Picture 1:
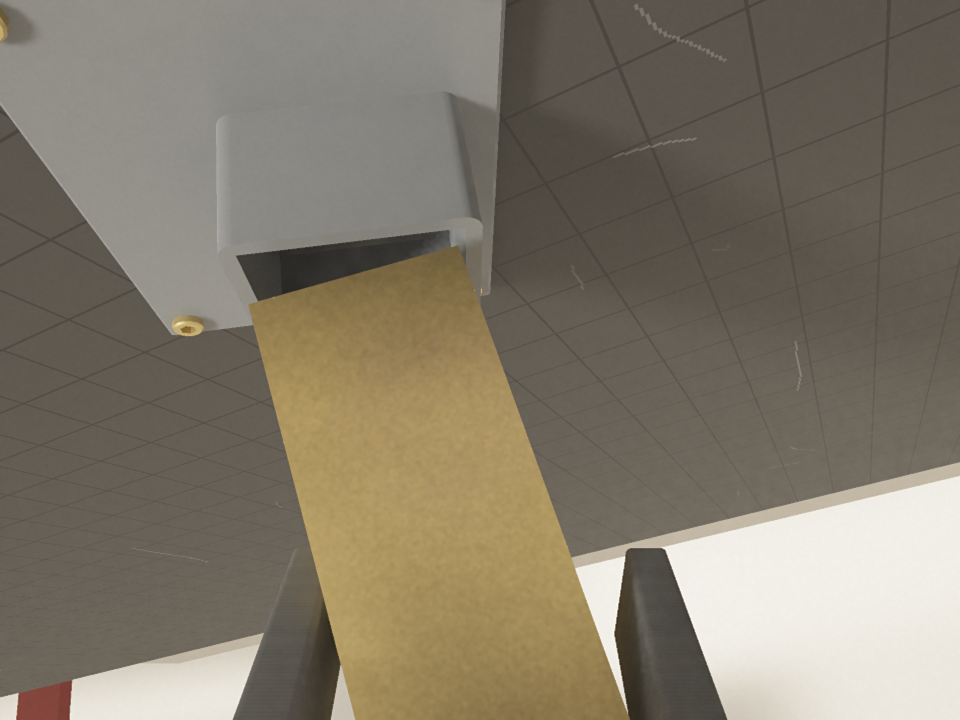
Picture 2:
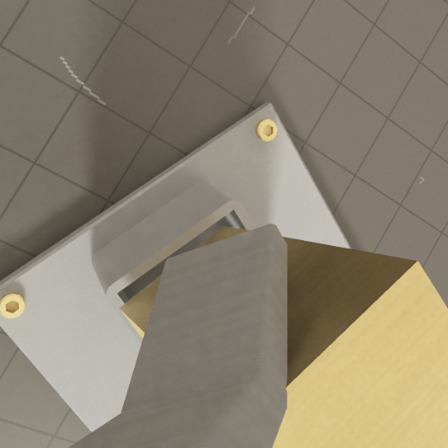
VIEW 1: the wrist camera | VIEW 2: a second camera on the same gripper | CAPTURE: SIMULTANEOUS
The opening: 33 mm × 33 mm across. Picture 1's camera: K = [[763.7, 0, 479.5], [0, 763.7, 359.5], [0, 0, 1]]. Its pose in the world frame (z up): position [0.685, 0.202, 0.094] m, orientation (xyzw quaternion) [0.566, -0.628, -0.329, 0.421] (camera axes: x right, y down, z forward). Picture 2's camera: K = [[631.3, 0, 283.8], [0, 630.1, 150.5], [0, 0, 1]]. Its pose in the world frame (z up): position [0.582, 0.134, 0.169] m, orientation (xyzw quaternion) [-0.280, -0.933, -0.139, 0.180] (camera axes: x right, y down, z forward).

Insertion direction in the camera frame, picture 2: [-0.41, -0.16, 0.90]
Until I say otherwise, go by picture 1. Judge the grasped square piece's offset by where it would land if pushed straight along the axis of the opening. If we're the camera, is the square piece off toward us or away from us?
toward us
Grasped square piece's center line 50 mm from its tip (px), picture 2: (303, 371)
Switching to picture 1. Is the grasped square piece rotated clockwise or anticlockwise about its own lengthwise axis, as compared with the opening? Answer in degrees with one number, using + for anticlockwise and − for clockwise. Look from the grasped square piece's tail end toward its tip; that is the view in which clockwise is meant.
+0.4
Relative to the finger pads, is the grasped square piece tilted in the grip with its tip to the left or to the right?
Left
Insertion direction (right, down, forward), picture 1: [-0.16, -0.89, 0.43]
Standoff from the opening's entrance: 4.4 mm
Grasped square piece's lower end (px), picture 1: (366, 315)
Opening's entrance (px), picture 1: (365, 299)
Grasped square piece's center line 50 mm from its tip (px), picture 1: (465, 635)
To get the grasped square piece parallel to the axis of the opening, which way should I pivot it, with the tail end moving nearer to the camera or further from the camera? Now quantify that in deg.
Nearer, 6.1°
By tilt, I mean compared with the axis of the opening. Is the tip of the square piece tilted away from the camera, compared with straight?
No
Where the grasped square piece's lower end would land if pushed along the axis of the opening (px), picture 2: (203, 307)
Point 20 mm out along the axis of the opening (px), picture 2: (240, 335)
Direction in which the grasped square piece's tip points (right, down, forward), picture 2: [-0.42, 0.05, 0.91]
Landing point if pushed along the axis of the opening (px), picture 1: (363, 291)
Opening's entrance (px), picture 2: (211, 301)
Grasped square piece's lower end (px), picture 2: (209, 314)
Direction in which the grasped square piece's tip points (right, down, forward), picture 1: [-0.32, -0.90, 0.30]
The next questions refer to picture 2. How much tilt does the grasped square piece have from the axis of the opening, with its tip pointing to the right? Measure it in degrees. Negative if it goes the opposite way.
-0.9
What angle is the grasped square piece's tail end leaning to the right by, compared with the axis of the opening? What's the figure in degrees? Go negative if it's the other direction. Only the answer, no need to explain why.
+0.9
